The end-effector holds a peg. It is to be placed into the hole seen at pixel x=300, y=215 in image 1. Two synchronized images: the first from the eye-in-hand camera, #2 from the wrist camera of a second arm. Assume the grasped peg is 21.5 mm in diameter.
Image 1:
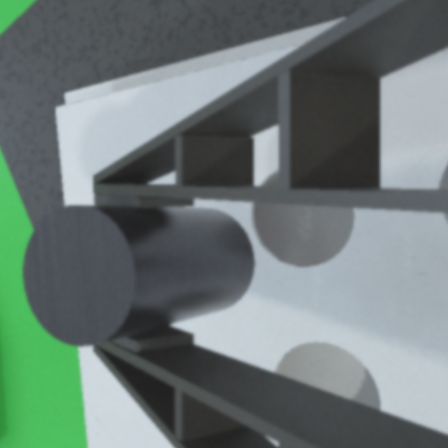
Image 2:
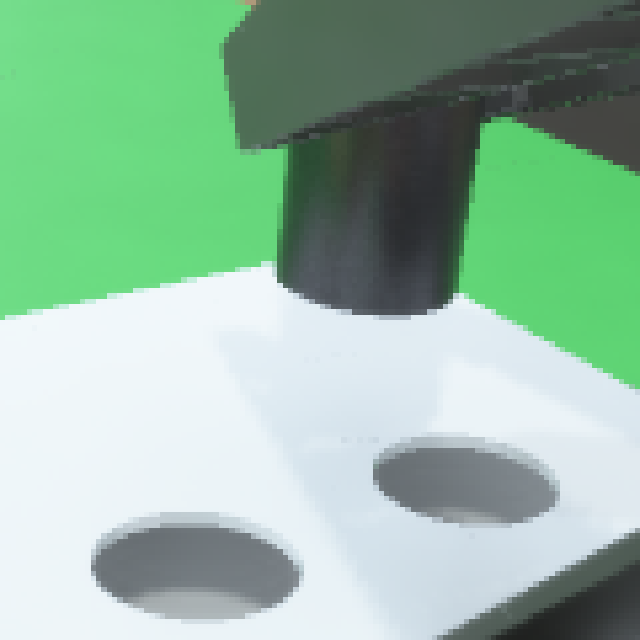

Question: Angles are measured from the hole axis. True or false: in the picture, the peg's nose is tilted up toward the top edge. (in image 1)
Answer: False
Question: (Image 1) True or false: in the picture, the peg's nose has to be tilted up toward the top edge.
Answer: True
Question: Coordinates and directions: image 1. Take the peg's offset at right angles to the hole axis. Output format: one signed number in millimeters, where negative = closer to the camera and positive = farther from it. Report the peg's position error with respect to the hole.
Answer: 13.7
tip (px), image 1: (205, 259)
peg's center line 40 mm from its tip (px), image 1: (91, 273)
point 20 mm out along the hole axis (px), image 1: (266, 217)
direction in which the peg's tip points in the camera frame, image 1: [0.59, 0.05, 0.80]
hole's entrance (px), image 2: (466, 478)
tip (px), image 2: (366, 280)
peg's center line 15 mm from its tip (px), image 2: (381, 155)
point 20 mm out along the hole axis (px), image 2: (486, 326)
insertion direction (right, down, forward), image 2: [-0.10, 0.85, 0.52]
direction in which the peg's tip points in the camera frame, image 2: [-0.12, 0.86, 0.50]
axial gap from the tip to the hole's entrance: 22.0 mm
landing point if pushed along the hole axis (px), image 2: (350, 446)
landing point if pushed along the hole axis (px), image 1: (247, 252)
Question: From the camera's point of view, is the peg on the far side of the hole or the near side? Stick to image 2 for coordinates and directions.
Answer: The far side
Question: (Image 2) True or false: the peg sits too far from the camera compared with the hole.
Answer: True
